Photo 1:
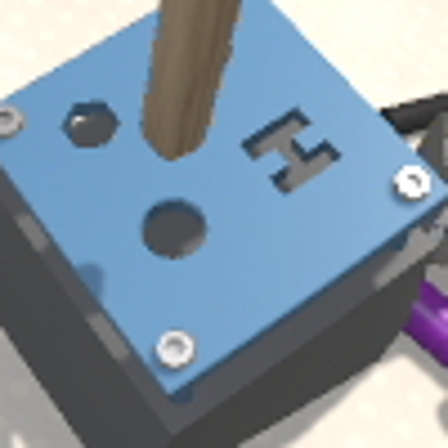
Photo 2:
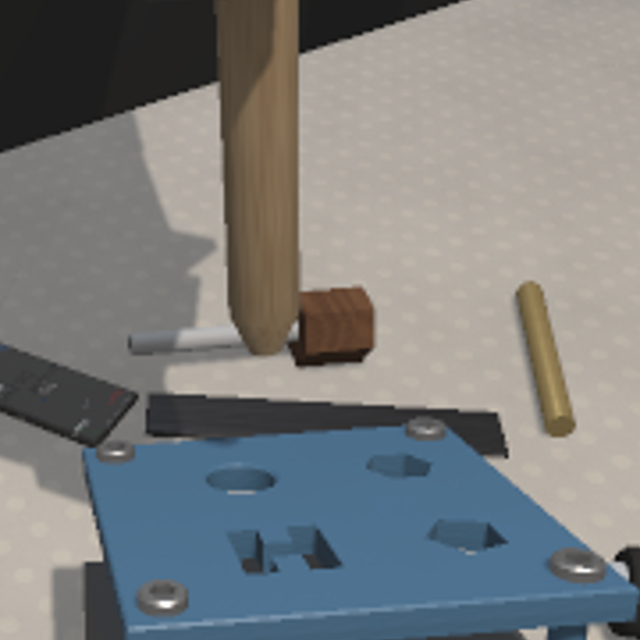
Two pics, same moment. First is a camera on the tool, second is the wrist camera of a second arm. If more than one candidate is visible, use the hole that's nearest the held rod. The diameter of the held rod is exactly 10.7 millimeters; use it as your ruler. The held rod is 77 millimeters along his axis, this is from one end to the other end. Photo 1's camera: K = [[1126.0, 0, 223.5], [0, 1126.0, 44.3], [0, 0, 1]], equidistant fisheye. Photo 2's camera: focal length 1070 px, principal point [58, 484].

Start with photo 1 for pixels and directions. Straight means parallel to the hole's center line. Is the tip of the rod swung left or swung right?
It's swung left.

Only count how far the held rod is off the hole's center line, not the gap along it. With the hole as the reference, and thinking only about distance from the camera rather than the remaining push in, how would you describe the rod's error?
Further from the camera than the target

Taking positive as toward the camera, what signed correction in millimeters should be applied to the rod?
+4 mm

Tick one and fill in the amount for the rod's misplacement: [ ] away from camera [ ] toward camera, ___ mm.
Away from camera, 4 mm
